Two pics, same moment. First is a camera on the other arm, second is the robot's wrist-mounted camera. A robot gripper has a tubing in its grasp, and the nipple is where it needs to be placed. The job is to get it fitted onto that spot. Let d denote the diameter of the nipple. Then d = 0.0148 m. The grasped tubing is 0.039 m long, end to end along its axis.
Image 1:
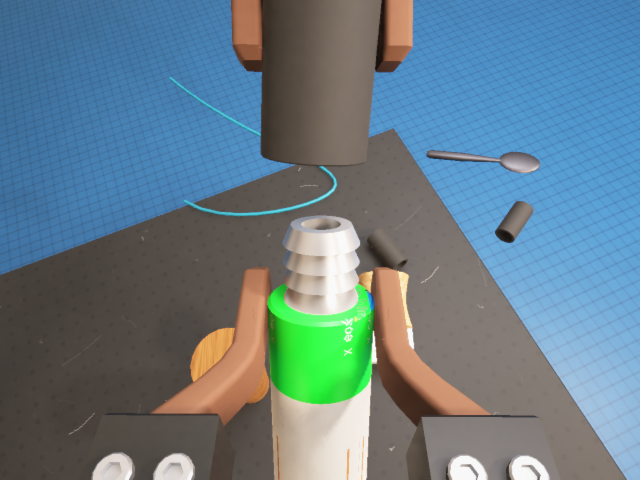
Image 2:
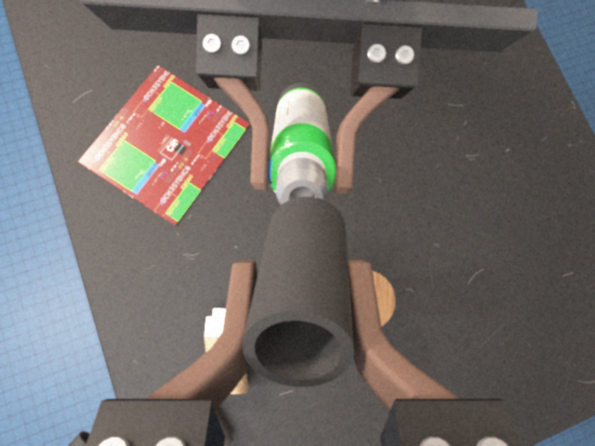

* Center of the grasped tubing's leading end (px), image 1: [313, 157]
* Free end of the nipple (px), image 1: [321, 223]
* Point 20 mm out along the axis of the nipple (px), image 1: [321, 113]
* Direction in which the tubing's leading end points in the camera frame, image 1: [-0.06, 0.95, 0.32]
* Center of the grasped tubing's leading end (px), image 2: [307, 229]
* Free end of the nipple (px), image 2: [302, 198]
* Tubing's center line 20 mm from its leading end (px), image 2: [303, 280]
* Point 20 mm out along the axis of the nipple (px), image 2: [302, 239]
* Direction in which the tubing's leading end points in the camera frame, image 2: [0.06, -0.53, 0.84]
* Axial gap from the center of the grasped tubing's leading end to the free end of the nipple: 12.0 mm
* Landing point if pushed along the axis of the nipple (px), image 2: [306, 205]
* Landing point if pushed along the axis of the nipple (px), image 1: [313, 220]
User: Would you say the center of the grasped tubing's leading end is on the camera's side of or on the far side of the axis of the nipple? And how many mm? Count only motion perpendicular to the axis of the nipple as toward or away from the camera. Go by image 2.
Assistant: 2.4 mm to the far side
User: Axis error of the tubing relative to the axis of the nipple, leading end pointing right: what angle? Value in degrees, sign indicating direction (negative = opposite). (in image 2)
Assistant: +3
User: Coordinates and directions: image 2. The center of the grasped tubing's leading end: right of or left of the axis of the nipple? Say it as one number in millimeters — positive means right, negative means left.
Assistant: +1.3
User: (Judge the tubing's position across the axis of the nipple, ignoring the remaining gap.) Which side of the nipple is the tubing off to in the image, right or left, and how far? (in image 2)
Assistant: Right, 1.3 mm
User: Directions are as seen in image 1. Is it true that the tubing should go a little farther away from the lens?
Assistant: No
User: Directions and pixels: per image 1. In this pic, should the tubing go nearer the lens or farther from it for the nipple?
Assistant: Nearer
